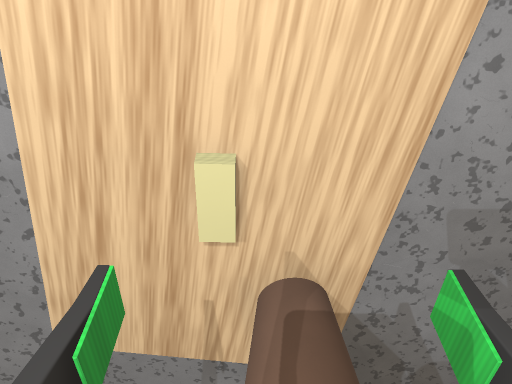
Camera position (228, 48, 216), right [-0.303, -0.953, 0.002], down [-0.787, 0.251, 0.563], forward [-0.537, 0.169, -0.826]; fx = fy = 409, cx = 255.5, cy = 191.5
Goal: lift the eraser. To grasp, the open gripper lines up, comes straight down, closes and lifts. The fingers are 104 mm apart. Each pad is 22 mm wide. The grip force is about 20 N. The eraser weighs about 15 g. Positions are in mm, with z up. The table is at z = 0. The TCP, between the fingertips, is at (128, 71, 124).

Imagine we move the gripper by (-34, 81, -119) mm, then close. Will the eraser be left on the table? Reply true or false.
false

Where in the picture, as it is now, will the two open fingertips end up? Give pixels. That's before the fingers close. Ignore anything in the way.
(83, 209) and (244, 212)
